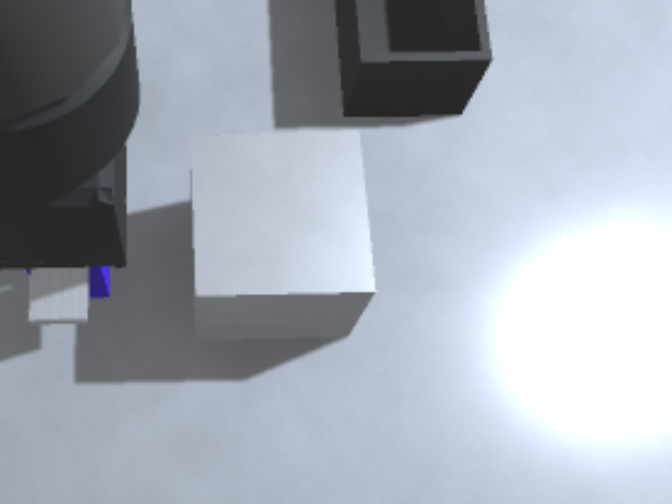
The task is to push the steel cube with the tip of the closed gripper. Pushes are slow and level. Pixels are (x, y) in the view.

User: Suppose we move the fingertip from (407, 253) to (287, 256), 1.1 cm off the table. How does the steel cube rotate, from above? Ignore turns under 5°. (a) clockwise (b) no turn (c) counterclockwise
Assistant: b
